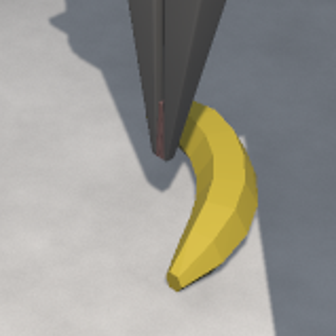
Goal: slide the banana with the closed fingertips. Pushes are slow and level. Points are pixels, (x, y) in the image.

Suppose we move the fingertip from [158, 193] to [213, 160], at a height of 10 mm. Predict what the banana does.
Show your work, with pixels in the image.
In the image, it goes mostly right.
The center of mass is at [211, 178].
The push's line passes above the center of mass.
Pushing right, above the center of mass, turns it clockwise.
Answer: It slides, and turns clockwise by about 10° (seen from above).
